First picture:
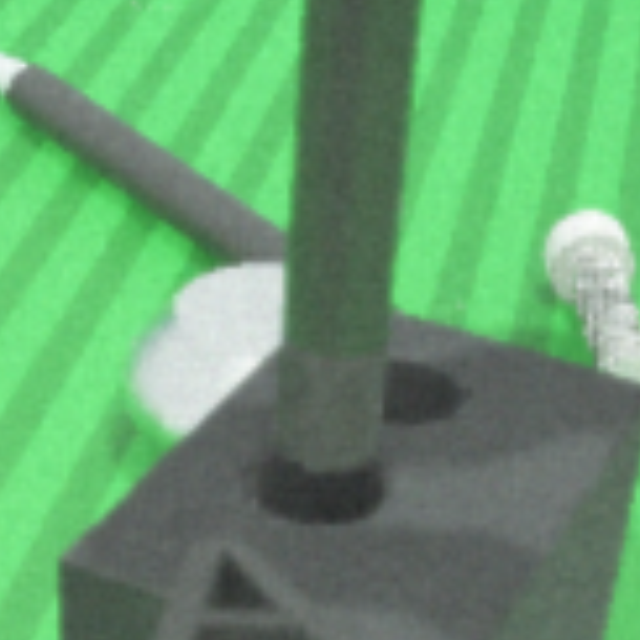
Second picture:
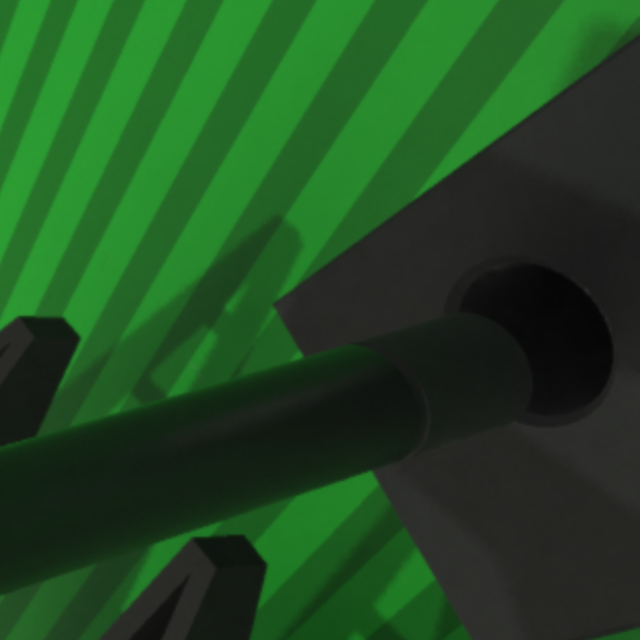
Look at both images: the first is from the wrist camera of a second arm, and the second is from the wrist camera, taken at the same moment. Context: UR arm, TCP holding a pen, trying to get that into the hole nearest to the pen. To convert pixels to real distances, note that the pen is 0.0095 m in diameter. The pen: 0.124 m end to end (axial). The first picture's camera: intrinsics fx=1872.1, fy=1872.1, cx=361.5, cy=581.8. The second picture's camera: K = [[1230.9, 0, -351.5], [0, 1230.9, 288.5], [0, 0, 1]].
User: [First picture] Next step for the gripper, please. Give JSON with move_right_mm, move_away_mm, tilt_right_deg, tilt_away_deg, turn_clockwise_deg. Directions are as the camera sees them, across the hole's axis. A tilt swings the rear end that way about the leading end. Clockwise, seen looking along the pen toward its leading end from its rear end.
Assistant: {"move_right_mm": -0.4, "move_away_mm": 1.2, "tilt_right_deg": 0, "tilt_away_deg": 0, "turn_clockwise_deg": 0}
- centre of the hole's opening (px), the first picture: x=317, y=480
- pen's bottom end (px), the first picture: x=325, y=449
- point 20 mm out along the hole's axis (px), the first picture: x=333, y=289
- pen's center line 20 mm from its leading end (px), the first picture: x=341, y=251
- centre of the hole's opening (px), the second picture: x=523, y=341
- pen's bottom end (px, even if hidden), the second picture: x=482, y=367
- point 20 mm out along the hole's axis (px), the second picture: x=332, y=401
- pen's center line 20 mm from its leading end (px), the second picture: x=286, y=429
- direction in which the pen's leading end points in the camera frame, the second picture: [0.93, -0.22, 0.29]
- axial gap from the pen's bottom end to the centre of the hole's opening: 4 mm
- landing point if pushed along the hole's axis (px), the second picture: x=521, y=355
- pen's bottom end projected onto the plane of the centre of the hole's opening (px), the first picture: x=321, y=488
